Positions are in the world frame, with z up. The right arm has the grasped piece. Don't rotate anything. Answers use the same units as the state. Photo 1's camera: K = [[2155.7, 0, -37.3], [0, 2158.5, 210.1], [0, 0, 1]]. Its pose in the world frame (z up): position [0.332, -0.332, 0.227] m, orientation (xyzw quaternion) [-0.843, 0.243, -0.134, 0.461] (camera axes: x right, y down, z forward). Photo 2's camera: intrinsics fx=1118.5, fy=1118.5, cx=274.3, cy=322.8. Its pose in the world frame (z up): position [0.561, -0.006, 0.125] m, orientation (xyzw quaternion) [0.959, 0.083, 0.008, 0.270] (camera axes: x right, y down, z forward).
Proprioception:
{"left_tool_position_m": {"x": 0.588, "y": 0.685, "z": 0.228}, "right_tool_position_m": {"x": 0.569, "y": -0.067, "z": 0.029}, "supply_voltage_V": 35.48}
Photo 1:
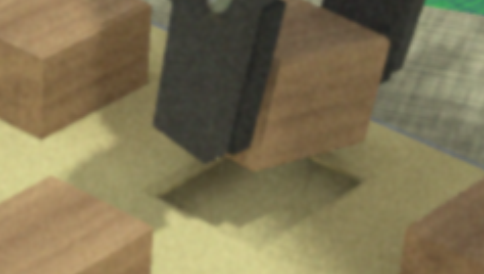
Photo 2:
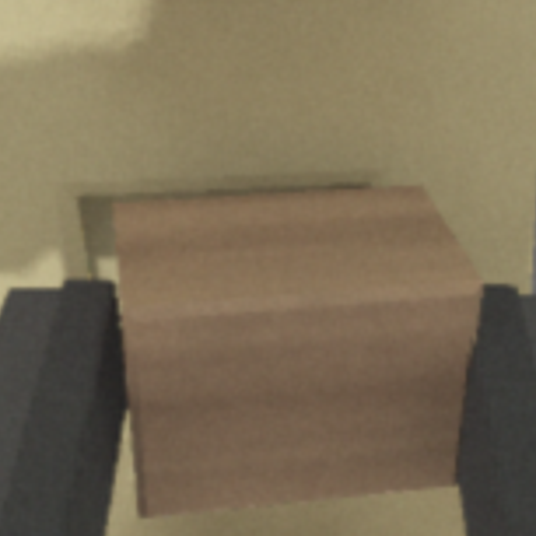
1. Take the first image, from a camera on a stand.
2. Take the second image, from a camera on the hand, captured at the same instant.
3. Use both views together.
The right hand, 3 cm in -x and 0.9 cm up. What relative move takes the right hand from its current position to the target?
{"x": -0.030, "y": 0.000, "z": 0.009}
